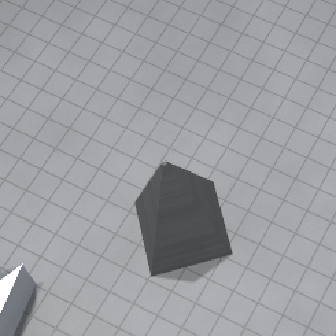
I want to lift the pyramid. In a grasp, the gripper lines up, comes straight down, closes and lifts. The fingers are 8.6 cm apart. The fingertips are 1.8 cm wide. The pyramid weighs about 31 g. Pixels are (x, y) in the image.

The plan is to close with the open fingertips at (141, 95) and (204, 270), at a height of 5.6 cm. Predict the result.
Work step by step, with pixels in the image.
Way in: clear.
The fingers overlap it by 1.2 cm from their tips.
Width at the pads: 0.8 cm
Once gripped, the pads press on it about 15° from head-on.
Weight: about 31 g
Center of mass: (178, 212), 0.0 cm horizontally from the middle of where it's gripped
The pads can hold that.
Answer: It's held firmly, and lifts cleanly.
